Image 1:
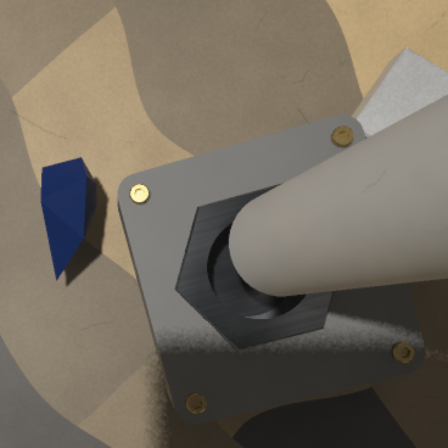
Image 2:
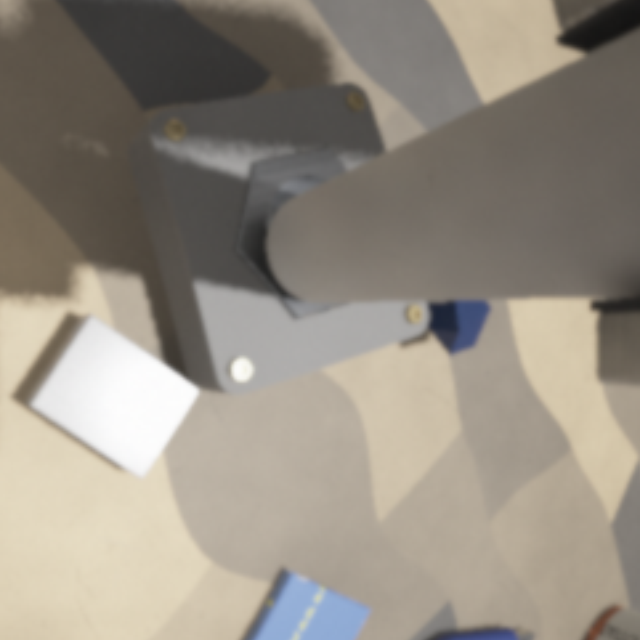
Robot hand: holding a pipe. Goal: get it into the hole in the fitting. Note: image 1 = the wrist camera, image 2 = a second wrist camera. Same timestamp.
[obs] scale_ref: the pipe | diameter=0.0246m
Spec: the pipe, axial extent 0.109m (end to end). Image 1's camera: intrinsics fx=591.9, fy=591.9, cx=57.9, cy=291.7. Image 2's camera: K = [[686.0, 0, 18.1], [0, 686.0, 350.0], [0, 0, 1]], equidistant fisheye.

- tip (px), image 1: (280, 244)
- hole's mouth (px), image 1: (260, 266)
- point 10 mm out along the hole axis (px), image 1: (270, 265)
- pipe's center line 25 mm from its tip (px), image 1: (336, 226)
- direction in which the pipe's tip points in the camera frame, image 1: [-0.07, 0.06, 1.00]
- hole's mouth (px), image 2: (316, 230)
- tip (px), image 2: (319, 247)
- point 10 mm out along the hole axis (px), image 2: (338, 222)
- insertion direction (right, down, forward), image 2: [-0.10, 0.00, 0.99]
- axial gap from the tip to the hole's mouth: 6.0 mm
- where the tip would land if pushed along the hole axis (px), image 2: (305, 251)
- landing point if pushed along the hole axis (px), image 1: (273, 246)
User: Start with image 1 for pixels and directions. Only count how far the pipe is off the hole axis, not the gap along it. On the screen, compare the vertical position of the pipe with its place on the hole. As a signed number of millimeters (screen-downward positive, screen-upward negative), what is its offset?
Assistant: -5.1 mm
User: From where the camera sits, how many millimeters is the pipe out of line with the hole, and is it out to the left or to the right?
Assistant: 3.1 mm, to the right
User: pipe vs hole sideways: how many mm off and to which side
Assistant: 3.1 mm, right
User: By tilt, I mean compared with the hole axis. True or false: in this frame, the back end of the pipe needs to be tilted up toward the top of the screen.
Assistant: False
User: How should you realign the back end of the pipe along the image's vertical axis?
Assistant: Tilt it down
